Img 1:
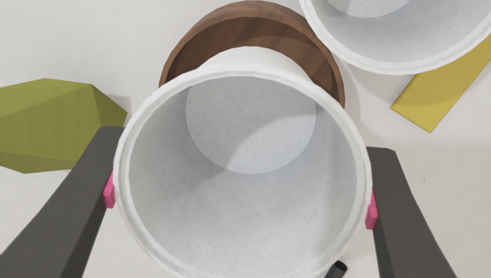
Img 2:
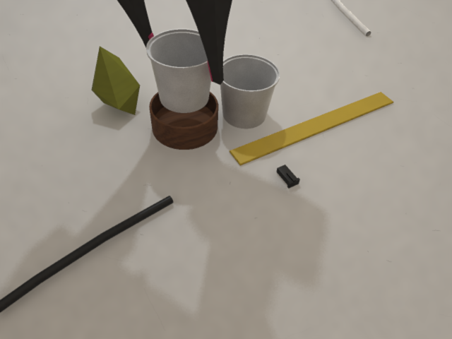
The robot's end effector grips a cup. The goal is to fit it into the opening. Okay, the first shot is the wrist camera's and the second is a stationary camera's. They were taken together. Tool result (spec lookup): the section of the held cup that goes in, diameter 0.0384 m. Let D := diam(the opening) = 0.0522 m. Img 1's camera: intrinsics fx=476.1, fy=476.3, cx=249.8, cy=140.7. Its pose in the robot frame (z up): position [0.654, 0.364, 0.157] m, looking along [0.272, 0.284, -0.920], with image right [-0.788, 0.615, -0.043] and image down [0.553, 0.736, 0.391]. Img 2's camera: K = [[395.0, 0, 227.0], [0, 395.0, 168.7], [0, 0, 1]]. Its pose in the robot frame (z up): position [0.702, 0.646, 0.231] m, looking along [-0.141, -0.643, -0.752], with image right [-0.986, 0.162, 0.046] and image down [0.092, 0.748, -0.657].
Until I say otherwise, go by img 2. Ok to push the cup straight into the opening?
Yes. It's lined up and straight, so guide it straight in.
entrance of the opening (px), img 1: (250,106)
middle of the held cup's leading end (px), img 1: (250,114)
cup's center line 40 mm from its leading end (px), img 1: (242,181)
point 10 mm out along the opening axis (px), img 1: (248,118)
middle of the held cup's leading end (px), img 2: (184,97)
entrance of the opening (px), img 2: (184,104)
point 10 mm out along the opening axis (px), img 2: (183,95)
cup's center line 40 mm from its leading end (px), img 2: (182,52)
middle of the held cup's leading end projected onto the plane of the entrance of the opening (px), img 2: (184,104)
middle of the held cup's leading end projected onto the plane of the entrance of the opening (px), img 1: (251,105)
